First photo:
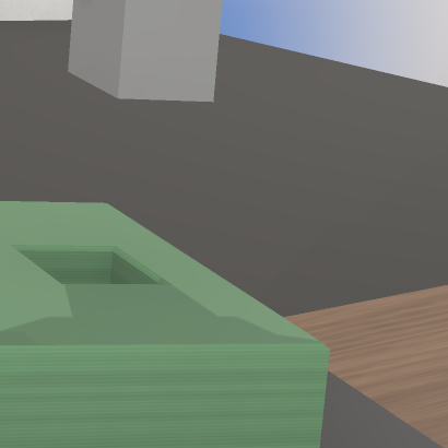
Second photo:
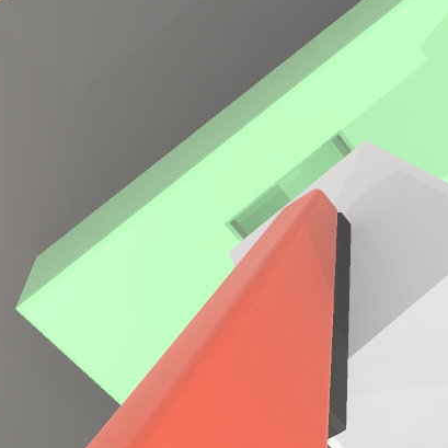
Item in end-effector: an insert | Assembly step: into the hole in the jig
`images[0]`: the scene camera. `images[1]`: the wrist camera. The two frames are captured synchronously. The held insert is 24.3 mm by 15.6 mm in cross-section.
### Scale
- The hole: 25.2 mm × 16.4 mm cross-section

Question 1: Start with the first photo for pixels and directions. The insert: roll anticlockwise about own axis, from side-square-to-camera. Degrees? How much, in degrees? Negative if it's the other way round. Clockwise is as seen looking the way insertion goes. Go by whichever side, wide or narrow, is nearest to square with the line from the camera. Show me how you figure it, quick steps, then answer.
Across its tip, its midline runs from [92, 84] to [185, 88]
Square to the camera, that would run from [89, 81] to [189, 91]
So it's rolled about 20° anticlockwise
So: 20
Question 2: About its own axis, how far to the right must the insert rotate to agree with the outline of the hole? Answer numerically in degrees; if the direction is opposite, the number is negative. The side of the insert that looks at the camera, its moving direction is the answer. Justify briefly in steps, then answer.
Across its tip, its midline runs from [92, 84] to [185, 88]
Matched to the hole, that would run from [92, 84] to [185, 88]
So it's rolled about 0°
So: 0
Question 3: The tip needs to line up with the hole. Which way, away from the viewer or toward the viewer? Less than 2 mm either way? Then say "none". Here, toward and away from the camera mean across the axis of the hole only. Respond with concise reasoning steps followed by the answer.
The first photo: tip at [139, 86], hole at [89, 264]
The second photo: tip at [330, 235], hole at [312, 212]
Let g be the gap along the axis, d the offset away from the first photo's camera, and s the offset to the right in the first photo
s ≈ 5.4 mm
In the first photo it looks 28.7 mm out along the axis: 0.98 g + 0.22 d = 28.7
In the second photo it looks -0.4 mm across the axis (right is positive): -0.92 d + 0.4 s = -0.4
Solving: g = 28.7 mm, d = 2.8 mm
So: toward
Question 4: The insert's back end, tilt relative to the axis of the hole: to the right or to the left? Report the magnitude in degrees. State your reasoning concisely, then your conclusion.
Tip at [139, 86]
10 mm back along its center line: [144, 23]
If it were straight, that would be at [144, 23]
The difference has a component of 0.3 px to the left
At about 6.45 px/mm, that's 0.3 / 6.45 = 0.0 mm
Its back end leans asin(0.0 / 10) = 0° that way
So: 0°
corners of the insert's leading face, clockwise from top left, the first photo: [67, 71], [159, 75], [213, 101], [117, 98]
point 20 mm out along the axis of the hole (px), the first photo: [99, 140]
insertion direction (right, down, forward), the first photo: [-0.12, 0.97, 0.21]
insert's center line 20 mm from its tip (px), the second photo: [375, 285]
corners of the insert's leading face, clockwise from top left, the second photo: [228, 251], [365, 140], [424, 221], [296, 328]
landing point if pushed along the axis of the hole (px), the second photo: [289, 190]
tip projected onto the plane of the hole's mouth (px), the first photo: [124, 263]
